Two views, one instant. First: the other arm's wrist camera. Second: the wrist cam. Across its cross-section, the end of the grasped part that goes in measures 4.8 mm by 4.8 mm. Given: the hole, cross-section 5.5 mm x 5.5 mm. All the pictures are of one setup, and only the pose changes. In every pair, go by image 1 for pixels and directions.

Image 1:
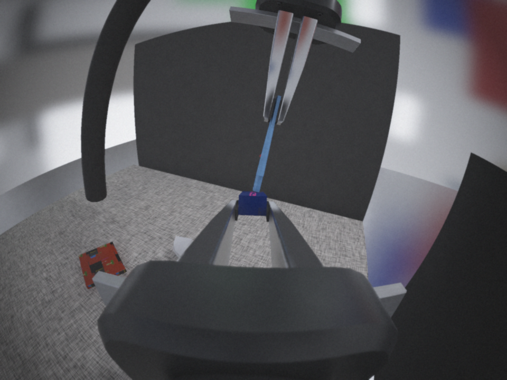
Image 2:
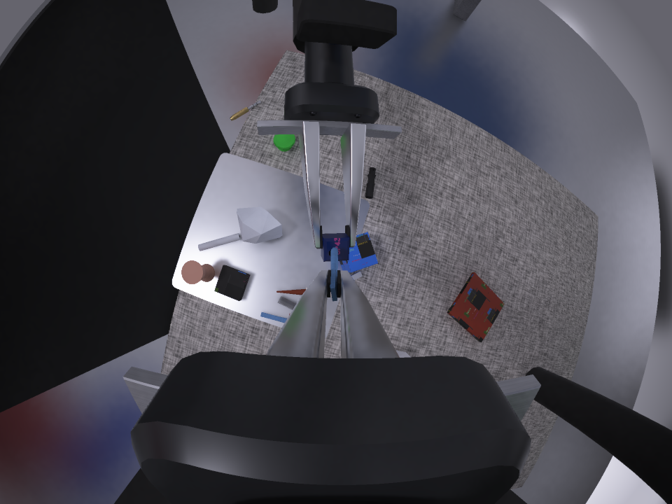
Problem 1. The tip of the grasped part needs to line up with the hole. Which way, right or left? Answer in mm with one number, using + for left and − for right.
-1.2
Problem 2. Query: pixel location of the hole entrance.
(257, 192)

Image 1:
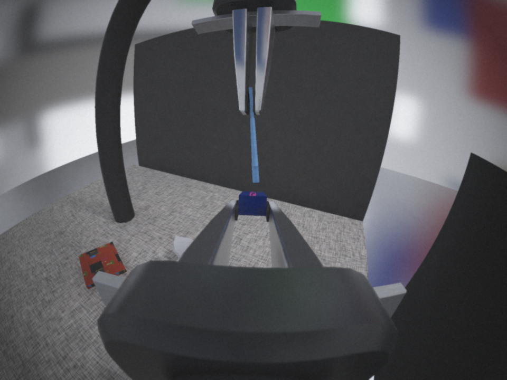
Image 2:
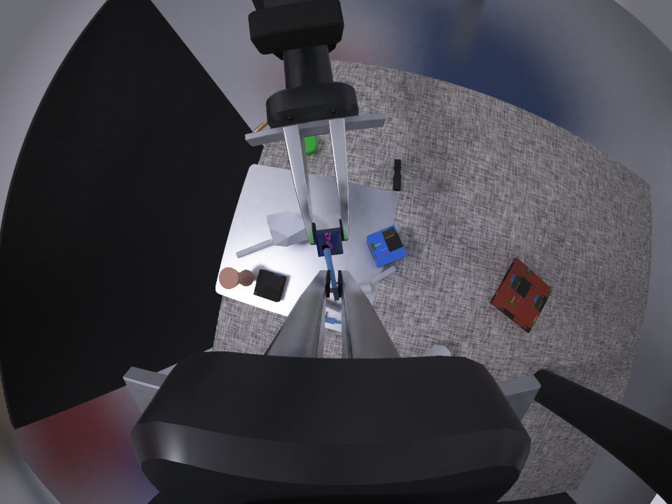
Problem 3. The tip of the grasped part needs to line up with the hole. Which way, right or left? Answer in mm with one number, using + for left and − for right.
-1.4
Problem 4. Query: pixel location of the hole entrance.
(257, 192)

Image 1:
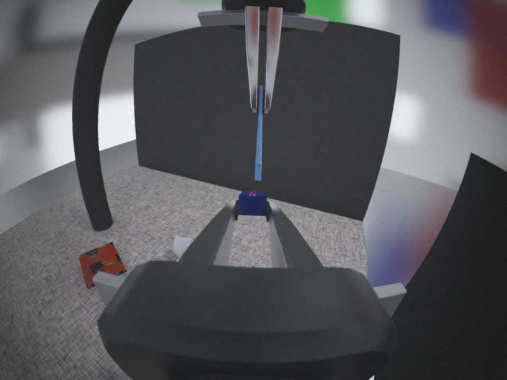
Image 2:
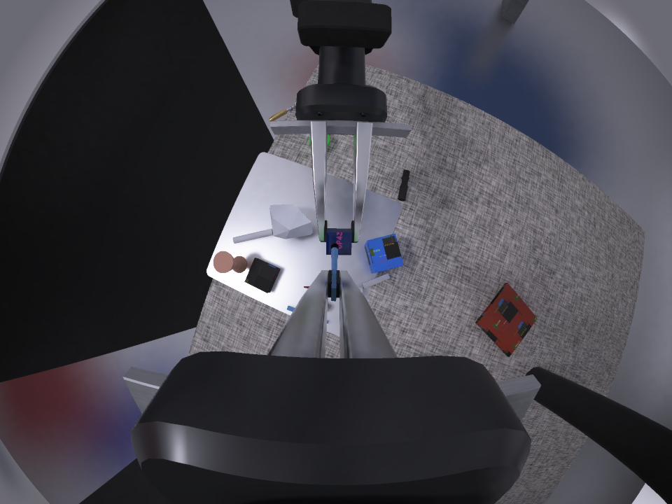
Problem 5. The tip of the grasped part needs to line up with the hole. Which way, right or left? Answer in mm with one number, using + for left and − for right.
0.0
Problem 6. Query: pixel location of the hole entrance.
(257, 192)

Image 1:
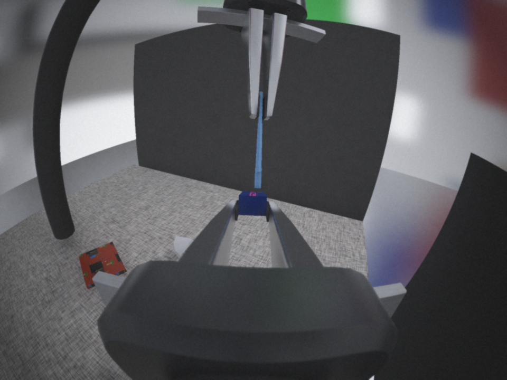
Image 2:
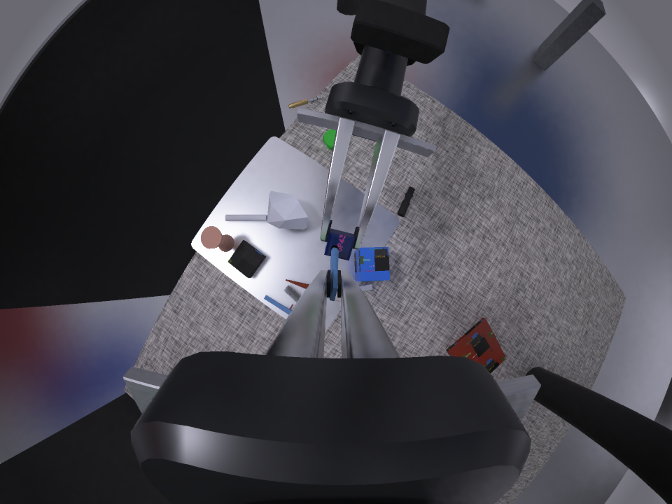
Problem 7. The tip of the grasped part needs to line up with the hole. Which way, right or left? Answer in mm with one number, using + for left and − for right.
0.0
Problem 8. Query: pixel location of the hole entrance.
(257, 192)

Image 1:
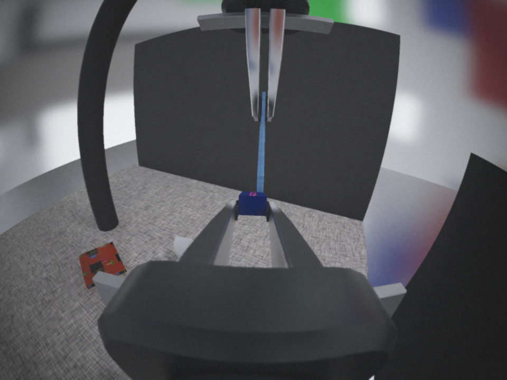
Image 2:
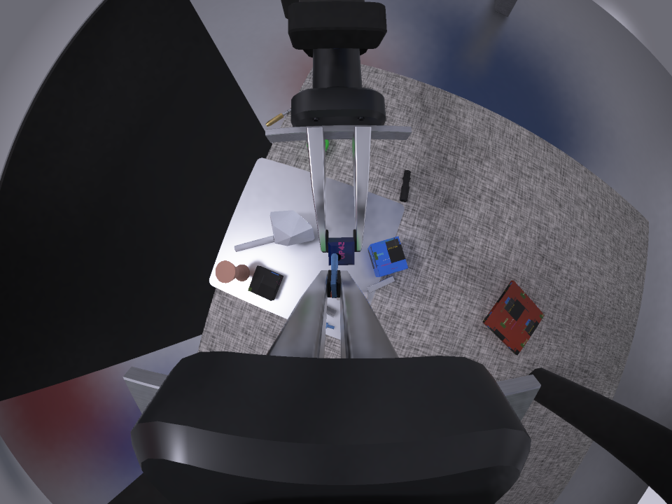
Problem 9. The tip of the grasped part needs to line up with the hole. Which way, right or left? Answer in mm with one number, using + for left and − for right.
1.8
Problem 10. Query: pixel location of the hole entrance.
(257, 192)
